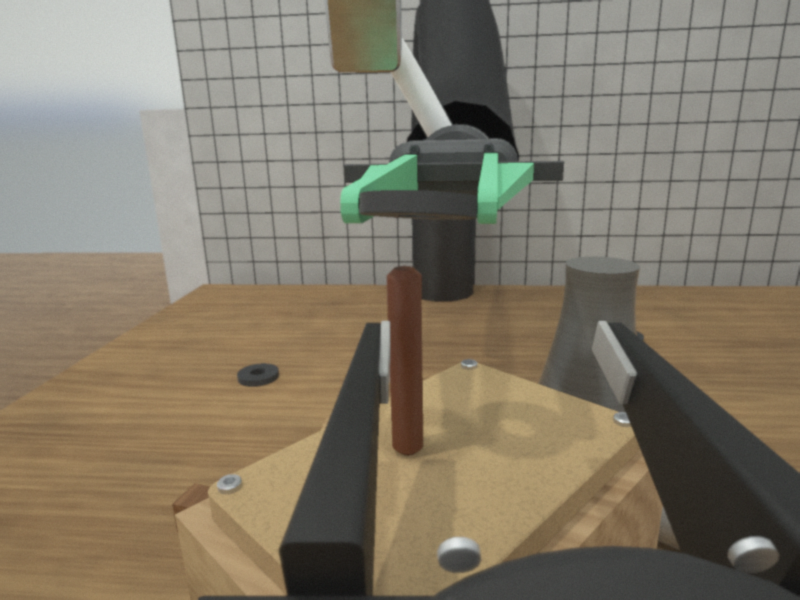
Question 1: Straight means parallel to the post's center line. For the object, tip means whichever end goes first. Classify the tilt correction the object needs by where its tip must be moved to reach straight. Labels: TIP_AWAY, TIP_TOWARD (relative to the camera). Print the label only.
TIP_AWAY
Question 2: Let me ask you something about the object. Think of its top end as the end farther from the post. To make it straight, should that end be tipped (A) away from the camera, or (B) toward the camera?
B
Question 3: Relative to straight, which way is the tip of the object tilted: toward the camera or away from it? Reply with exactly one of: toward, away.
toward
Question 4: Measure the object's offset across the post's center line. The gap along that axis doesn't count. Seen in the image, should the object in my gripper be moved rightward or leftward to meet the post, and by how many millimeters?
Leftward, 4.2 mm
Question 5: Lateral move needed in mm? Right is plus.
-4.2 mm
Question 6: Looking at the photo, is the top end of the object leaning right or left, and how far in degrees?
Right, 3°
